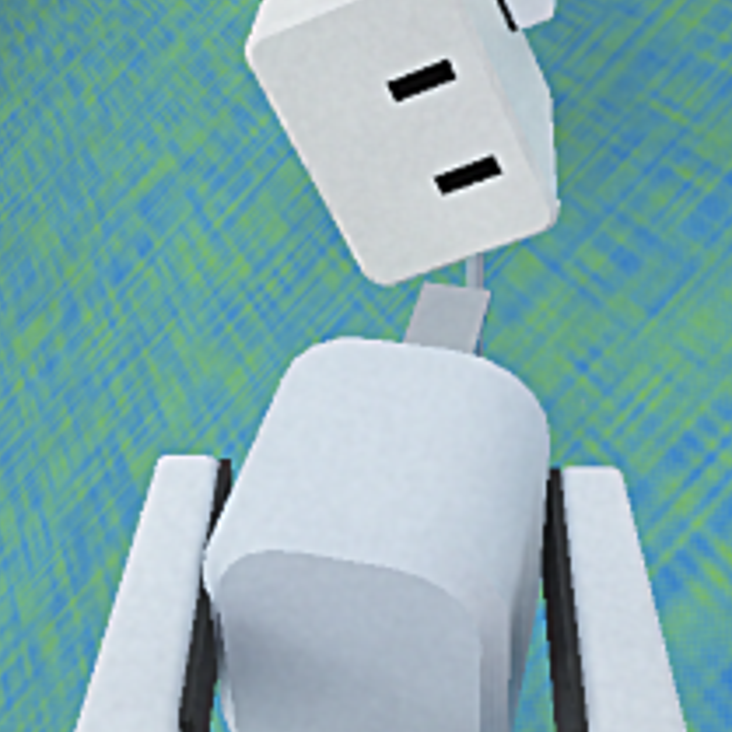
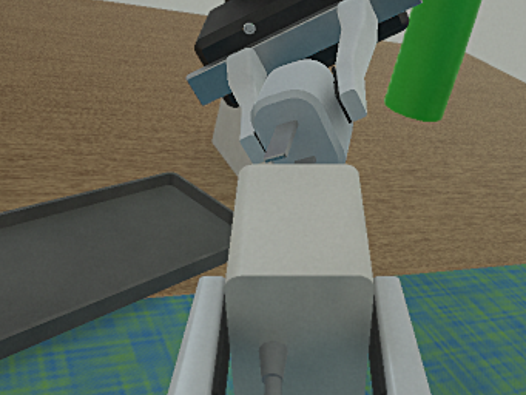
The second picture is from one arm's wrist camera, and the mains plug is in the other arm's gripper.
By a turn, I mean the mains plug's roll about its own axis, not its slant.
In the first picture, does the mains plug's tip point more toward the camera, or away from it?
Away
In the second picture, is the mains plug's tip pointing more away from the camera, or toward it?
Toward
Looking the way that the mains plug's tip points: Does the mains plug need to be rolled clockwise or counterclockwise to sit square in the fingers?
Clockwise
